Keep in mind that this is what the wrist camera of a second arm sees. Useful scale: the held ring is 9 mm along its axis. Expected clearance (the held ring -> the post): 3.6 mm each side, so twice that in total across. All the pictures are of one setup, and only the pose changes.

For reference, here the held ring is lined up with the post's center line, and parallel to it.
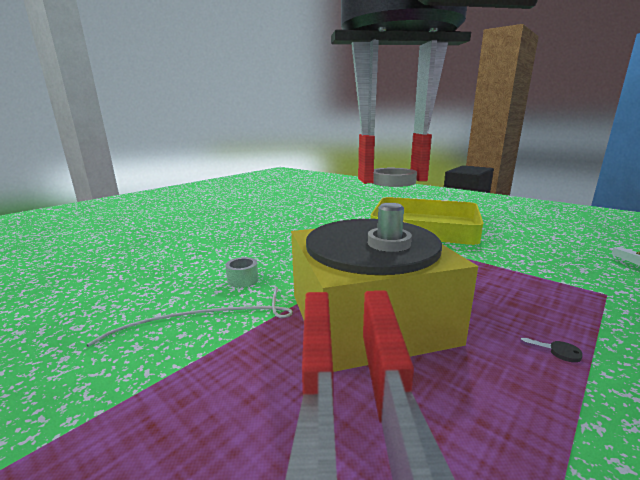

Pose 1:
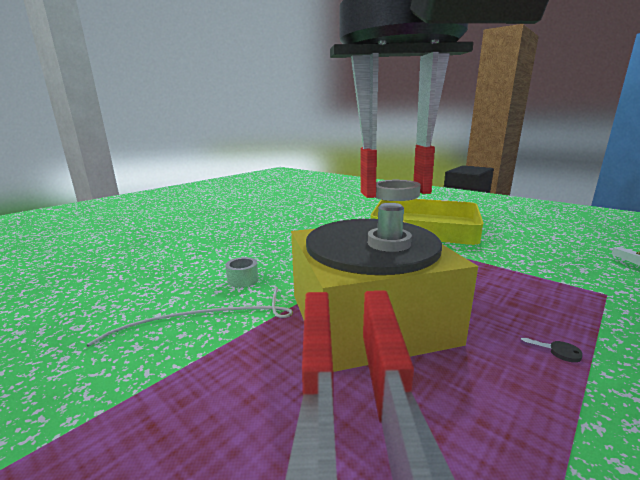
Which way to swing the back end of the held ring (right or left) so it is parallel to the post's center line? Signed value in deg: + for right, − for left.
1
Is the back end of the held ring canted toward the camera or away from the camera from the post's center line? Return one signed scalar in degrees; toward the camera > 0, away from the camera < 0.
1
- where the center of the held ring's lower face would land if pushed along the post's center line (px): (395, 208)

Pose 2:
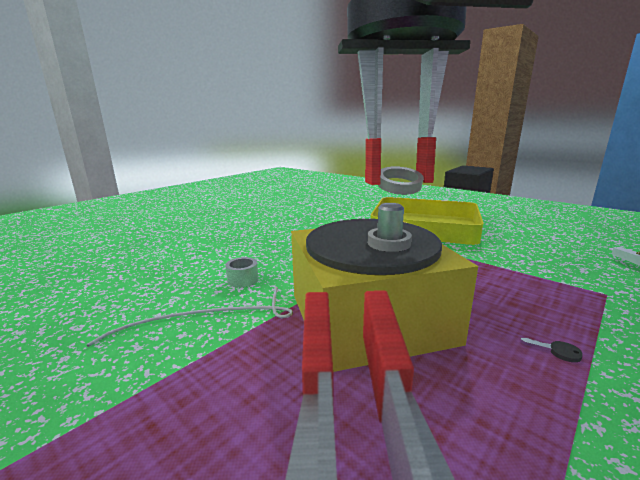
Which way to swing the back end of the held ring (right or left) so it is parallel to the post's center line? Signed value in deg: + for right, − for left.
-5
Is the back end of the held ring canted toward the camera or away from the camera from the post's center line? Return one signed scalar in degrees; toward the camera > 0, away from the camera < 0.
12
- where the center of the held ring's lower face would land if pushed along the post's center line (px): (397, 203)

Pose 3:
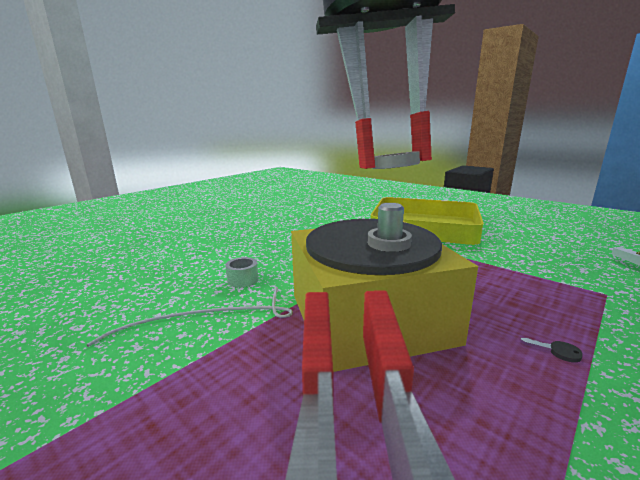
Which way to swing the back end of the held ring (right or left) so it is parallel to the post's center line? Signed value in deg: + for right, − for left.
7
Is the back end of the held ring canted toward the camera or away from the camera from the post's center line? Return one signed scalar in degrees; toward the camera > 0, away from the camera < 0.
-5
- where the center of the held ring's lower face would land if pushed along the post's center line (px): (393, 207)

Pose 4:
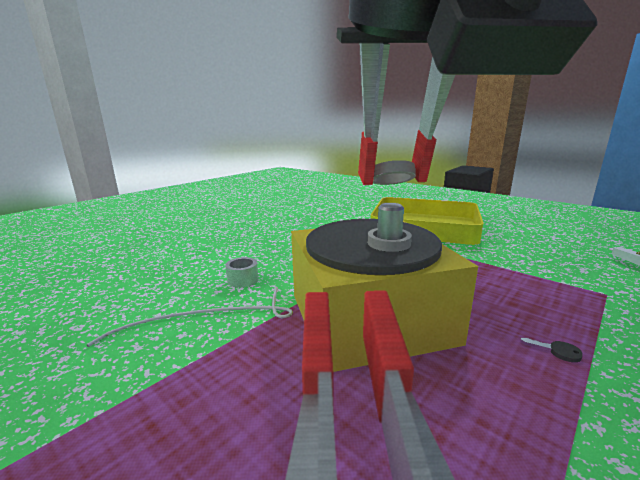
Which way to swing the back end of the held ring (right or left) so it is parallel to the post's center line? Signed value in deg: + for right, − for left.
7
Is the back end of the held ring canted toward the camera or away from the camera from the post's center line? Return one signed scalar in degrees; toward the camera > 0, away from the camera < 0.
-26
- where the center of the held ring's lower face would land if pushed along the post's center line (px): (390, 205)

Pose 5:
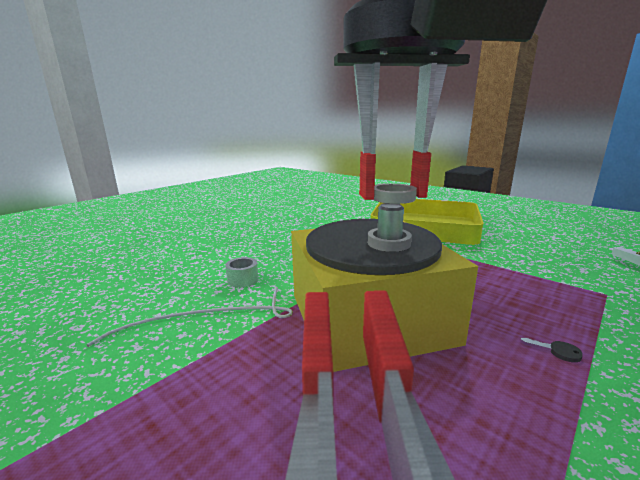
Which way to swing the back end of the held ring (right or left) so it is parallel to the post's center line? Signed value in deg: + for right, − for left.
0
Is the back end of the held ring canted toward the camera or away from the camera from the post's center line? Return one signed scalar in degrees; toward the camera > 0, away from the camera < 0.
0
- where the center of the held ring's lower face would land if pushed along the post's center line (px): (392, 204)

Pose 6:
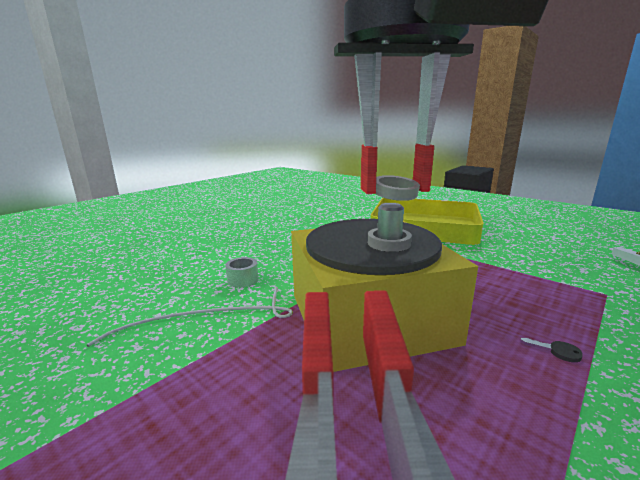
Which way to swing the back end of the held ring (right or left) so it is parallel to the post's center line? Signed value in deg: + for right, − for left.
-6
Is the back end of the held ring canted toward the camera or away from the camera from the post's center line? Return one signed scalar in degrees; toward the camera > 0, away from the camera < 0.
5
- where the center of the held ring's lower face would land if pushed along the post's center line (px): (393, 205)
